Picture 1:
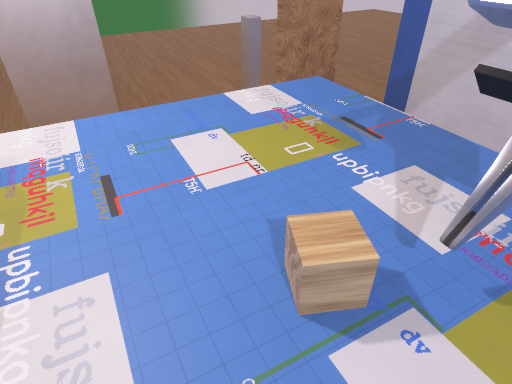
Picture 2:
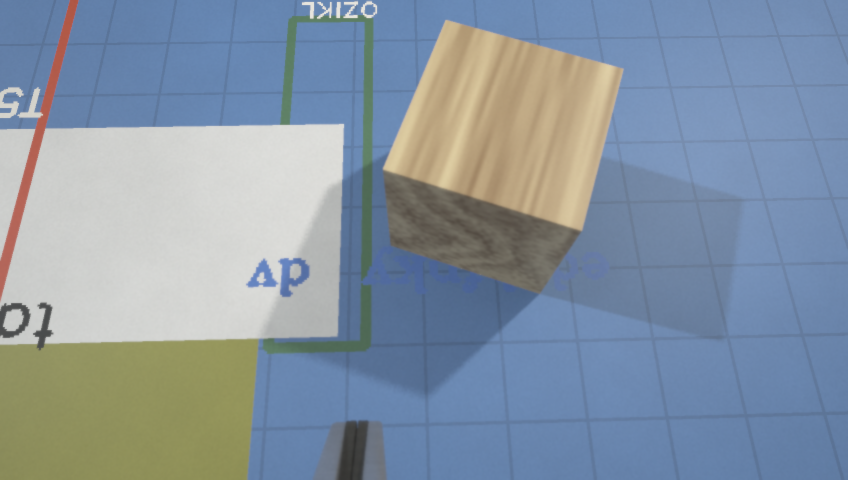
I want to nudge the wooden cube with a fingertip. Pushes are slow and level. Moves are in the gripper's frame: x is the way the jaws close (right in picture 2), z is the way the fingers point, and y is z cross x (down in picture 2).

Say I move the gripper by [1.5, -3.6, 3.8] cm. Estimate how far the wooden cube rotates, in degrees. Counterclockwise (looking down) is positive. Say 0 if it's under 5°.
-11

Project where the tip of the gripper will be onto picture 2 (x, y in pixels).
[429, 173]

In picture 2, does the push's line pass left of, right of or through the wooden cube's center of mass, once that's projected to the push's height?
Left of it
